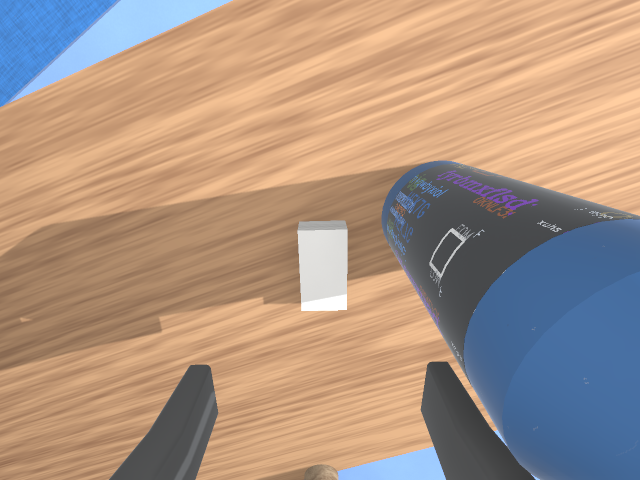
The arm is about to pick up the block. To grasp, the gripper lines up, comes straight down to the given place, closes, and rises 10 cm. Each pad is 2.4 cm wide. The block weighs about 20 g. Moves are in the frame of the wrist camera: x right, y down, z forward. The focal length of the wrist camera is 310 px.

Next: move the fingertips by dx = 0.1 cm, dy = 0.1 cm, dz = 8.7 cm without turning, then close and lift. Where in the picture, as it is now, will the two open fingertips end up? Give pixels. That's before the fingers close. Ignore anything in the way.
(263, 325) and (379, 323)

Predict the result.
The fingers miss it, and close on air.

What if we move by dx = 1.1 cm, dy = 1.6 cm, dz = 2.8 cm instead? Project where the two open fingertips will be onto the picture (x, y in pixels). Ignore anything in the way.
(261, 396) and (427, 393)

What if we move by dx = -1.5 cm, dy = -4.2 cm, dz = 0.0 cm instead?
(170, 270) and (380, 268)

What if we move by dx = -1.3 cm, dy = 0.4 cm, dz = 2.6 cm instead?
(204, 370) and (373, 368)

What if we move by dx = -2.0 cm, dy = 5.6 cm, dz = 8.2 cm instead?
(227, 417) and (346, 415)

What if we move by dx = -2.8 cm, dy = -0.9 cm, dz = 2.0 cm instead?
(164, 345) and (341, 343)

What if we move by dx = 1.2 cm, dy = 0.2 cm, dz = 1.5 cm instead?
(257, 378) and (441, 375)

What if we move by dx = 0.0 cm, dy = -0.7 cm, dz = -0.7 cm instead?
(207, 380) and (430, 377)

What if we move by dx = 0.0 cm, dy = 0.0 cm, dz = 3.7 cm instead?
(241, 352) and (397, 350)
